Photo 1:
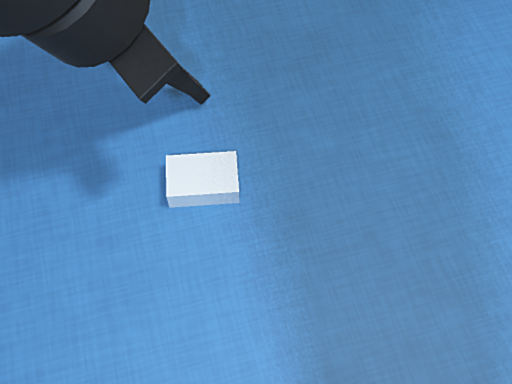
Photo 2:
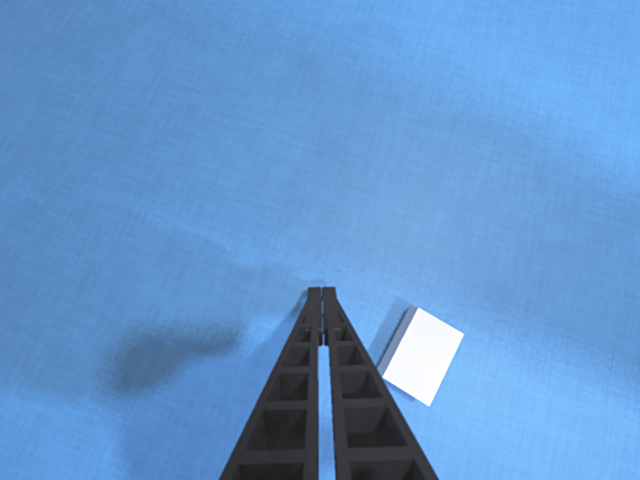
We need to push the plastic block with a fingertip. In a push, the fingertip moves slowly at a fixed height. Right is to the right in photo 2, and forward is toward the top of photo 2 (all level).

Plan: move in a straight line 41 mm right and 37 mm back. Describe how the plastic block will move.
It slides, and turns counterclockwise by about 30° (seen from above).
